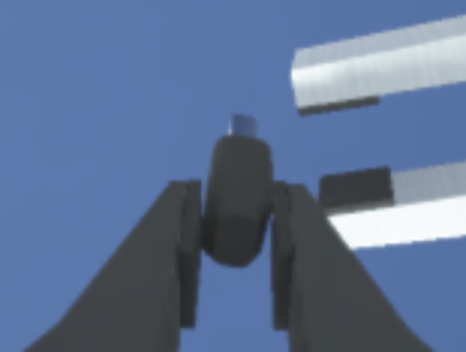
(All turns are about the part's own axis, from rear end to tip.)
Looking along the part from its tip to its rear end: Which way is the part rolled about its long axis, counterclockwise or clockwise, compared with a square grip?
counterclockwise

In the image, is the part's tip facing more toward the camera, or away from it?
away

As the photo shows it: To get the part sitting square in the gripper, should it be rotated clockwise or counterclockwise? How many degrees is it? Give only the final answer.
9° counterclockwise

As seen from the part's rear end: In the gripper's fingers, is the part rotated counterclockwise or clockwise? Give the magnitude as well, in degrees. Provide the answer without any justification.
9° clockwise
